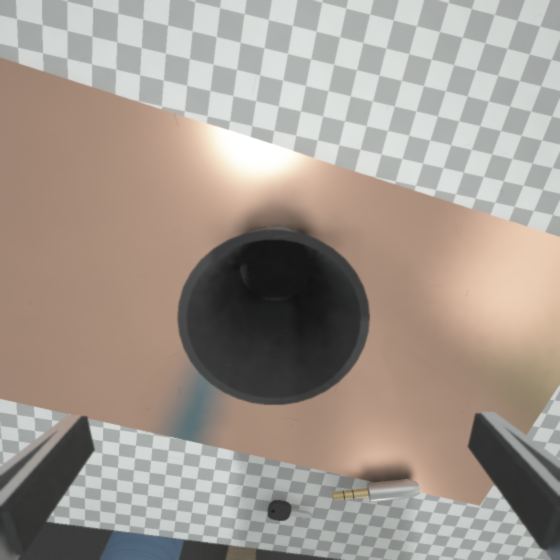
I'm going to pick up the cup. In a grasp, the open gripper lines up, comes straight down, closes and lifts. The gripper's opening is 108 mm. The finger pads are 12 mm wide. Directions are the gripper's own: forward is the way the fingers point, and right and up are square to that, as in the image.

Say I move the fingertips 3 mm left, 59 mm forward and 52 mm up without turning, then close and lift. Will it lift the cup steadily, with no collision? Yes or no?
No
